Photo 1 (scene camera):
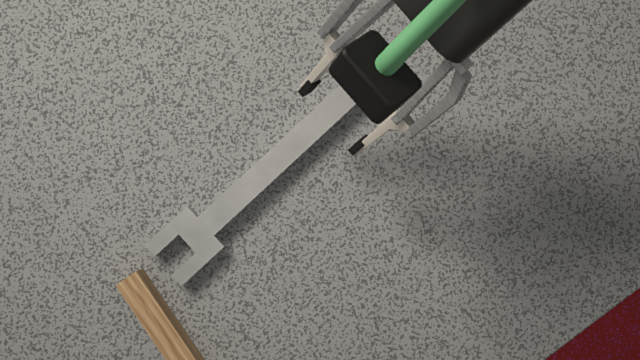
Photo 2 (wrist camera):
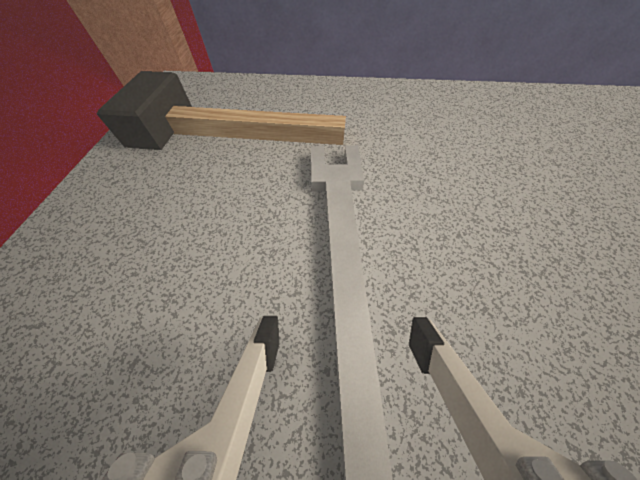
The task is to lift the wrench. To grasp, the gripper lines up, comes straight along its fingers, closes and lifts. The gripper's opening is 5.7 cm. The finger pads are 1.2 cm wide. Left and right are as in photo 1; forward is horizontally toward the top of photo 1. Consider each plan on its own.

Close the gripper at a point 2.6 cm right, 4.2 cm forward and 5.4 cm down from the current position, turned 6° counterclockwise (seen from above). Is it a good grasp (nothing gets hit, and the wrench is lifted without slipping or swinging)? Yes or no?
No

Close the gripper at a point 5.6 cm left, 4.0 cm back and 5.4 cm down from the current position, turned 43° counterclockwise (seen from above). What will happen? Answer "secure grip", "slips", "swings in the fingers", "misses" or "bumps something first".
slips

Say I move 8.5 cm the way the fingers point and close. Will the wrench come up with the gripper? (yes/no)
yes

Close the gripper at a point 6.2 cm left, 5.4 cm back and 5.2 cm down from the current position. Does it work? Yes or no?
Yes

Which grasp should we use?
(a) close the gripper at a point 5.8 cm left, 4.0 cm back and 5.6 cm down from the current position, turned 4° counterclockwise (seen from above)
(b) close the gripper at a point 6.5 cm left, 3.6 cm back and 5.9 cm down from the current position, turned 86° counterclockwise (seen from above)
(a)

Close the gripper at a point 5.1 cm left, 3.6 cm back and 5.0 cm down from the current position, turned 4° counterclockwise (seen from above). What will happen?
It's held firmly, and lifts cleanly.

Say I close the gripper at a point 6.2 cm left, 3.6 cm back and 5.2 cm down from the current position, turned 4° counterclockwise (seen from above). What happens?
It's held firmly, and lifts cleanly.

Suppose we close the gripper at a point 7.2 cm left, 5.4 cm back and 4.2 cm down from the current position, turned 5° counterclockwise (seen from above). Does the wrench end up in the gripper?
No.

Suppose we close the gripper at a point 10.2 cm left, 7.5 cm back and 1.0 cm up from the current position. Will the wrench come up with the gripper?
No

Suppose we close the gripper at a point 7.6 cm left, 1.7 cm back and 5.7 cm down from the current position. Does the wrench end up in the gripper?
No

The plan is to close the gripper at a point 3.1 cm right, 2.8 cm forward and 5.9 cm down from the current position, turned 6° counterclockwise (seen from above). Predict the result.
A finger hits the table on the way in.

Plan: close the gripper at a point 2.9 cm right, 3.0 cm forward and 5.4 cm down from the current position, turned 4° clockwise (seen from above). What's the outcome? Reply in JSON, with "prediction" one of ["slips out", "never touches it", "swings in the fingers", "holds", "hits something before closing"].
{"prediction": "swings in the fingers"}
